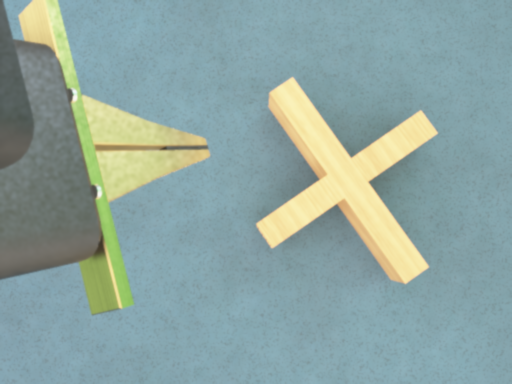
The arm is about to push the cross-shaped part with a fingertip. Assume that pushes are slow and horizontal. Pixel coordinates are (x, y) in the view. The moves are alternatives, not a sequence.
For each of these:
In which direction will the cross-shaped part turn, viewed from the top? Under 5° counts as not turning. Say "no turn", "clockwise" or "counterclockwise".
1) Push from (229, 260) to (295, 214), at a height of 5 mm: no turn
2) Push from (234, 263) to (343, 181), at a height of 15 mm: no turn
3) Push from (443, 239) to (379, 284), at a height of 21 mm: clockwise
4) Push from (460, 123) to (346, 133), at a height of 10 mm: counterclockwise
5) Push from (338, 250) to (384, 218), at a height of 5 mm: counterclockwise
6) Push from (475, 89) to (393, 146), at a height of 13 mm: no turn
